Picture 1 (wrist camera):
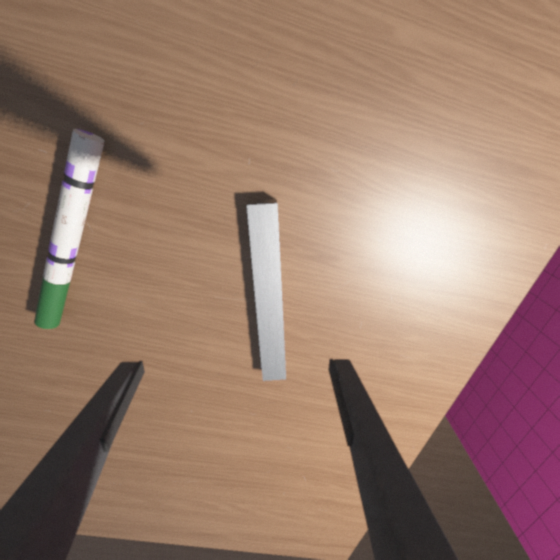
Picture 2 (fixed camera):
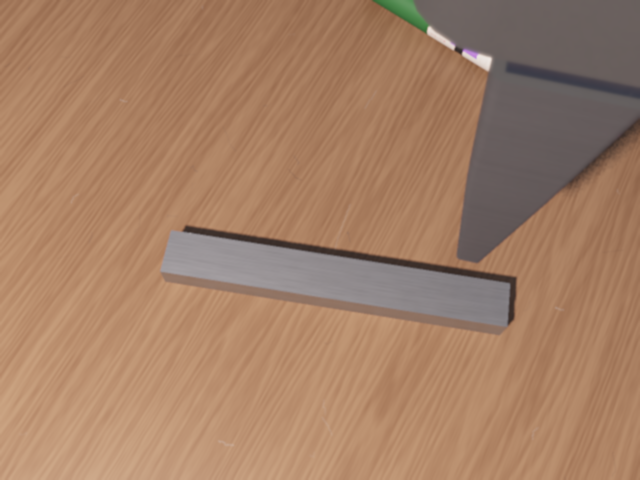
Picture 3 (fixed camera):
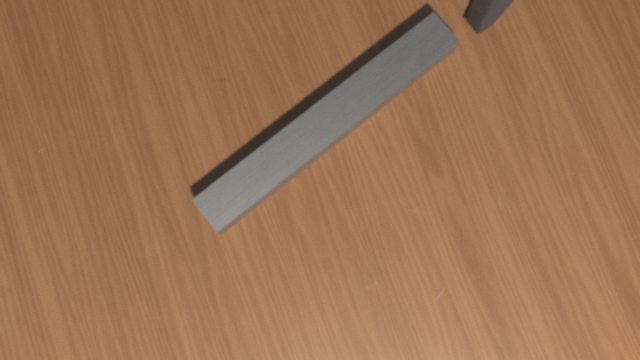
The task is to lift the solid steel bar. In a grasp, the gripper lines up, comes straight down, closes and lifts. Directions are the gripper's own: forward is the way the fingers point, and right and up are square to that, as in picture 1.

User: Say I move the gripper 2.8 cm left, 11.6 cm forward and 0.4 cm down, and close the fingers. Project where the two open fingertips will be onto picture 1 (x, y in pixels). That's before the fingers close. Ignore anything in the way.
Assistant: [156, 257] and [258, 257]

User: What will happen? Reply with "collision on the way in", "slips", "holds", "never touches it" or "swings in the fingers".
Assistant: collision on the way in

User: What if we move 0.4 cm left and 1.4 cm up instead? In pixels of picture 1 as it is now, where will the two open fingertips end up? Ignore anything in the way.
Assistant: [126, 334] and [320, 332]
